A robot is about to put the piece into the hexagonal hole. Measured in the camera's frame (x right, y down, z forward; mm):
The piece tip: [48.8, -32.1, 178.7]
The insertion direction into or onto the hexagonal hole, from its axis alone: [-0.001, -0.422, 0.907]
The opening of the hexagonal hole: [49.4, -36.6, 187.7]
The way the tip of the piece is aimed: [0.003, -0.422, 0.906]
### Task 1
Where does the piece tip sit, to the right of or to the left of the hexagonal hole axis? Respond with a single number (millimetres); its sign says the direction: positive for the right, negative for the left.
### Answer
-0.6
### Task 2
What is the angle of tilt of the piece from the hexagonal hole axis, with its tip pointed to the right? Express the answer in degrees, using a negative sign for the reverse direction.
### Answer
0
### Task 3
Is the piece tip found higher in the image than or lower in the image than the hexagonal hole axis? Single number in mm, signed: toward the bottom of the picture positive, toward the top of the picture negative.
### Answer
0.2
